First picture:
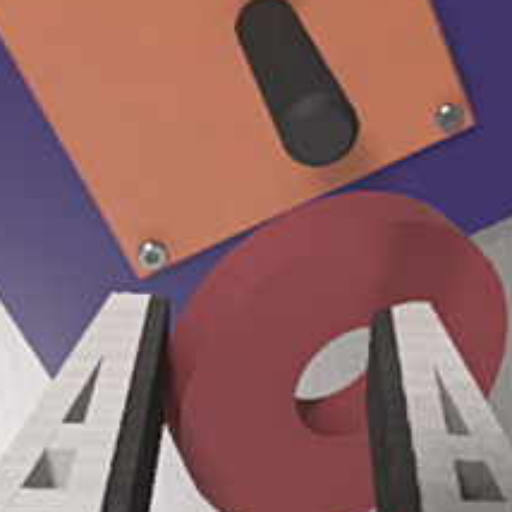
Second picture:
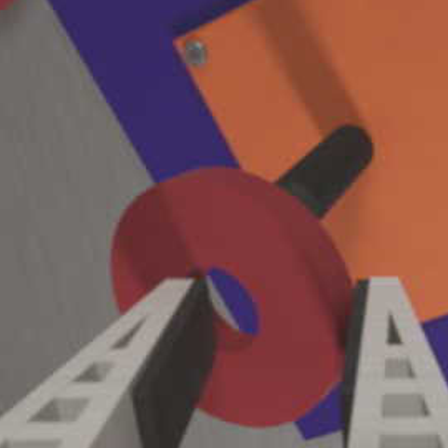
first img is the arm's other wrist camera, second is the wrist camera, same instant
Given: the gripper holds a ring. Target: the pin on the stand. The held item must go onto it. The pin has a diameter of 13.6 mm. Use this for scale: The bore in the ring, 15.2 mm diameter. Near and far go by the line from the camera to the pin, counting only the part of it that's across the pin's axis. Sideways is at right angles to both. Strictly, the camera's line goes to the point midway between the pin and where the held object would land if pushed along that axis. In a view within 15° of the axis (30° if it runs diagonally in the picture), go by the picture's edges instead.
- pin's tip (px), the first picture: [323, 136]
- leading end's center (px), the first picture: [327, 346]
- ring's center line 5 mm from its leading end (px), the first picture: [346, 371]
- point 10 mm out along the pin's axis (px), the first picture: [337, 164]
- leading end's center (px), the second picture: [244, 293]
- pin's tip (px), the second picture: [286, 212]
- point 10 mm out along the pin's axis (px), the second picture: [270, 228]
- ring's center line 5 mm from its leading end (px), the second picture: [226, 305]
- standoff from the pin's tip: 49.1 mm
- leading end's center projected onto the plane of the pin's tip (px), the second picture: [331, 198]
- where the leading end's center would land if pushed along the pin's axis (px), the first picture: [259, 161]

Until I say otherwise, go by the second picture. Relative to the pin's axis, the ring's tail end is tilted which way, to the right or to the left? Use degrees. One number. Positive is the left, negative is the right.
13

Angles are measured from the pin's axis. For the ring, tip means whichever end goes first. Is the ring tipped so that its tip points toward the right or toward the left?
Its tip points toward the right.

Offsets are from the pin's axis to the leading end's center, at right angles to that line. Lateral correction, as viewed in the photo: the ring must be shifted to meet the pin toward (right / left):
Left

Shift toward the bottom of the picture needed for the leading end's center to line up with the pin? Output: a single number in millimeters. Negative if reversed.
4.1

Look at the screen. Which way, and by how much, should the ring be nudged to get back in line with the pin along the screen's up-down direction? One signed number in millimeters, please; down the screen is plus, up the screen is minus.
+4.1 mm

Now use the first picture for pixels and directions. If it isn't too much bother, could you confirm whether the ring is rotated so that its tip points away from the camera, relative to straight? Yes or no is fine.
No

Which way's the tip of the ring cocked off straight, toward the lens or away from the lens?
Toward
